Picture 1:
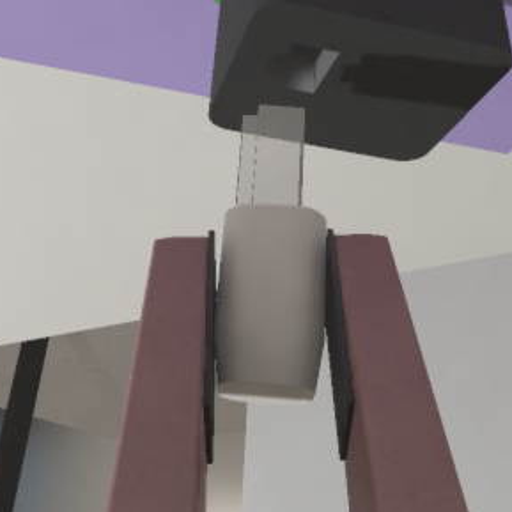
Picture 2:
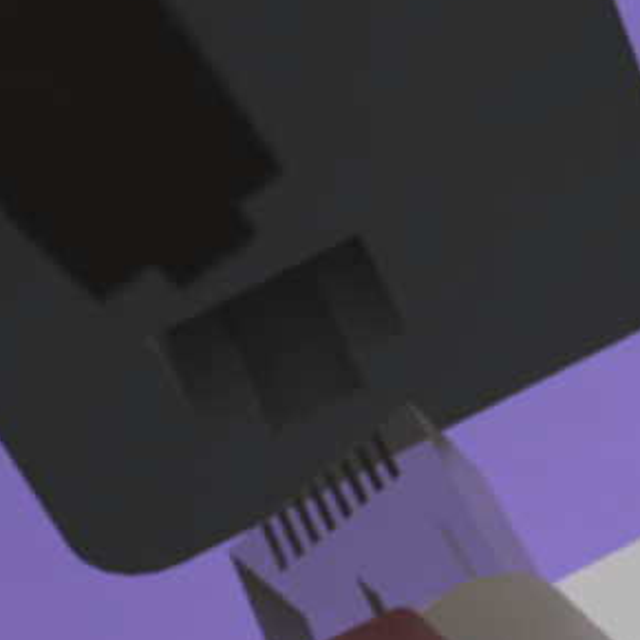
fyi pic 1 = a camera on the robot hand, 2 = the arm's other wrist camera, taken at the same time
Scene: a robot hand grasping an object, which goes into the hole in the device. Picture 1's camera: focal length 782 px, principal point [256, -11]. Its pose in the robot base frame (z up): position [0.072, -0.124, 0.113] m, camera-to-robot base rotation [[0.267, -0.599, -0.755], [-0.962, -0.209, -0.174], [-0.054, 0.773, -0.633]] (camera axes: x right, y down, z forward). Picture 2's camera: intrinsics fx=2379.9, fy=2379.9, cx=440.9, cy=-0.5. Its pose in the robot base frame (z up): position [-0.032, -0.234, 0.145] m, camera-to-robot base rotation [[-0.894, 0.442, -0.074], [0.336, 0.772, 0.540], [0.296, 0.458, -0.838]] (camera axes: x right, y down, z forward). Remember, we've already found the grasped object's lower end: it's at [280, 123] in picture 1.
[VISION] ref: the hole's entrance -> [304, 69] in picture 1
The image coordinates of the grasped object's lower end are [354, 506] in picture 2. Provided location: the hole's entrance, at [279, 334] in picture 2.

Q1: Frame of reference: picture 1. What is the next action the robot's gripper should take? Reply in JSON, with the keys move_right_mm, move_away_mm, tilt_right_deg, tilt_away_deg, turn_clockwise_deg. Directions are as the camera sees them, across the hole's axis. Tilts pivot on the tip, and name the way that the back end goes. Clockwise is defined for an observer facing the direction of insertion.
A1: {"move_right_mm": 3.4, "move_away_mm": 1.1, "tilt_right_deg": 1, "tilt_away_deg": -2, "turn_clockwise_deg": 15}

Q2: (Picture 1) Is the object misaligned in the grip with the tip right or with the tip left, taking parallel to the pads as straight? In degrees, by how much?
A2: right, 5°
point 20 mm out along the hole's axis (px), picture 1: [302, 188]
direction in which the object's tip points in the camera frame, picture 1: [0.07, -0.80, 0.60]
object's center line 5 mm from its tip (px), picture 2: [385, 570]
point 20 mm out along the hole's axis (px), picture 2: [383, 585]
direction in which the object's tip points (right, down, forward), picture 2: [-0.33, -0.44, 0.83]
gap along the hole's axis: 10.5 mm
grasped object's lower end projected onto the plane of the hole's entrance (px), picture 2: [302, 381]
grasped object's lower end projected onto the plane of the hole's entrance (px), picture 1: [282, 64]

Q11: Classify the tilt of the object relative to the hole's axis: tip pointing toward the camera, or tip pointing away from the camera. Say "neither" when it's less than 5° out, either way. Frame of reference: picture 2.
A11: neither
